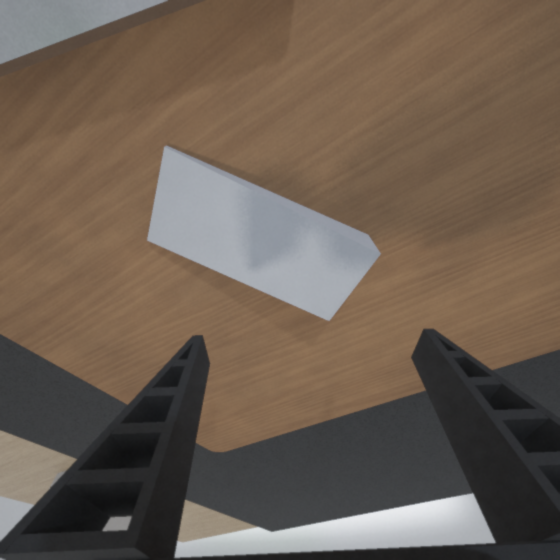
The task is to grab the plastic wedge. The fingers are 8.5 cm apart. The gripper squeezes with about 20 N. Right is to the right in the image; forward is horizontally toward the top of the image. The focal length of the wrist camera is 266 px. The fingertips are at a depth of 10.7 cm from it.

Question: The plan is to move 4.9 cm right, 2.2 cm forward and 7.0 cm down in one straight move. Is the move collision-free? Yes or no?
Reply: No

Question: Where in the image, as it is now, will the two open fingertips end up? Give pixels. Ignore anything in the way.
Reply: [311, 224] and [458, 221]
